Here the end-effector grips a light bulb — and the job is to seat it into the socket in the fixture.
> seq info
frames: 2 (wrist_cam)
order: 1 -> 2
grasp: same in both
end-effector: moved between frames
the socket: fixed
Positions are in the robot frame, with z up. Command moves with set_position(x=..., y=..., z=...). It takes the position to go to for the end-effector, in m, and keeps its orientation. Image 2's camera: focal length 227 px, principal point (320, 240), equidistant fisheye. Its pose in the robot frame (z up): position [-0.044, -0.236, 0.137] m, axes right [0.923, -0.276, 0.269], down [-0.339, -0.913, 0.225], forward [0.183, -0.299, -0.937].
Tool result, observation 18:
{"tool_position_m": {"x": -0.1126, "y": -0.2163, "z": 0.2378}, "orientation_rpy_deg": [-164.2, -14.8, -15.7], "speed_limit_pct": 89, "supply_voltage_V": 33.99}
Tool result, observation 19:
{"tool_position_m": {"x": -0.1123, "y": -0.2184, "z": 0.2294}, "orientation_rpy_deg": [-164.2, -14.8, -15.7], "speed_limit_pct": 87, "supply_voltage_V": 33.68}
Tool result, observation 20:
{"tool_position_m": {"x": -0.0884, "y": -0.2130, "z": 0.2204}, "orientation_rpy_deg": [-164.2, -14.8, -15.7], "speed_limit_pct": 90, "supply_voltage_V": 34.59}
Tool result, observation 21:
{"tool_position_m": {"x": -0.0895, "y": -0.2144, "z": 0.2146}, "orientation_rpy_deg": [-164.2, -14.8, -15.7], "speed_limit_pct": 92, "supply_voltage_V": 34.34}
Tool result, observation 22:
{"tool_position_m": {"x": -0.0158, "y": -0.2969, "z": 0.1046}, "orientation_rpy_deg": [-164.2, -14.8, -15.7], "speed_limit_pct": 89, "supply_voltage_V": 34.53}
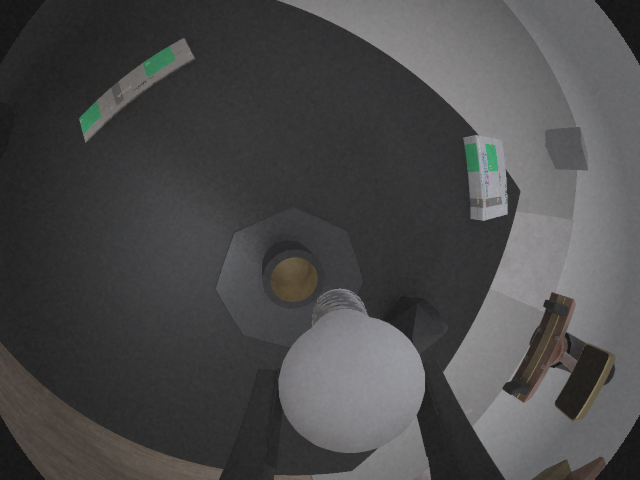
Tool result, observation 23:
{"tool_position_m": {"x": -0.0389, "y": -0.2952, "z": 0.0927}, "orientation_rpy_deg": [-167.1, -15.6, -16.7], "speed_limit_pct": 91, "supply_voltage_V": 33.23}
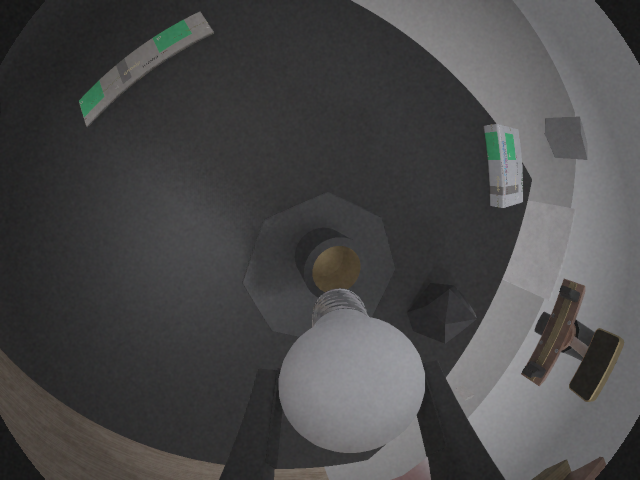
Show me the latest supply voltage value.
33.23 V
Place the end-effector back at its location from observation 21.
set_position(x=-0.0895, y=-0.2144, z=0.2146)
